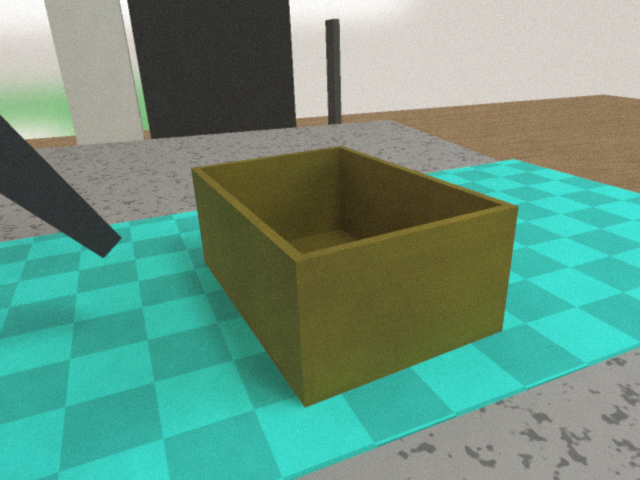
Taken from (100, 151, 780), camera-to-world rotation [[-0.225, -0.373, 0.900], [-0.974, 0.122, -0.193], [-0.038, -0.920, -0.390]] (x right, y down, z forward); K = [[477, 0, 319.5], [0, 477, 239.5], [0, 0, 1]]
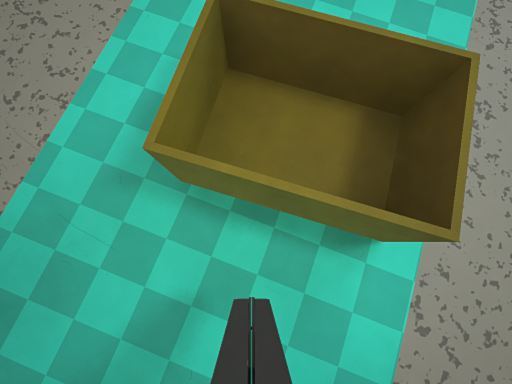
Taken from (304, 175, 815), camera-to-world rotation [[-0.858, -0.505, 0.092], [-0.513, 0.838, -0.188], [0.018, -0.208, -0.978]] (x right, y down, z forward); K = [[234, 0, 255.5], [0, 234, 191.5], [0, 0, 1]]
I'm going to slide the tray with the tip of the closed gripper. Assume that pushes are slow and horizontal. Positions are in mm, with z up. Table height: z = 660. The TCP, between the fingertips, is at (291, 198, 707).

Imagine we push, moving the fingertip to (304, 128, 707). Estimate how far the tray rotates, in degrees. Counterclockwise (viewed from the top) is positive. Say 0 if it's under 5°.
0

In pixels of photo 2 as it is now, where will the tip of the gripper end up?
(301, 157)

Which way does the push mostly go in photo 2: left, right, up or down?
up

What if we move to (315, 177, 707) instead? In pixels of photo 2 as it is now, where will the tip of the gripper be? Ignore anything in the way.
(230, 232)

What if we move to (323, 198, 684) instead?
(200, 261)

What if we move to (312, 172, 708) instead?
(239, 227)

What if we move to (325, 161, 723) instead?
(225, 185)

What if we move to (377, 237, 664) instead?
(96, 268)

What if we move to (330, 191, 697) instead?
(191, 242)

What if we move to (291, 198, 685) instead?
(251, 294)
